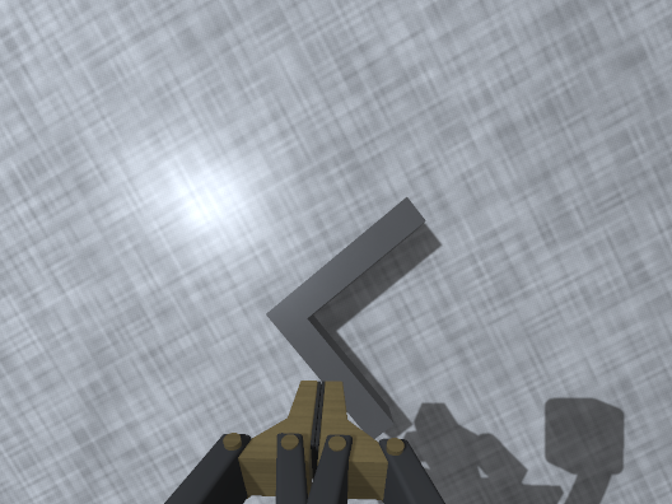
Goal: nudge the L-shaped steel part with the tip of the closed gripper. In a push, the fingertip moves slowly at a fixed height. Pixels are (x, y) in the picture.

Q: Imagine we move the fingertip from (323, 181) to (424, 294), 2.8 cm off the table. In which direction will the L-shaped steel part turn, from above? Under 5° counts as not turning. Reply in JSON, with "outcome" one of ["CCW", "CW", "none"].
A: {"outcome": "CW"}
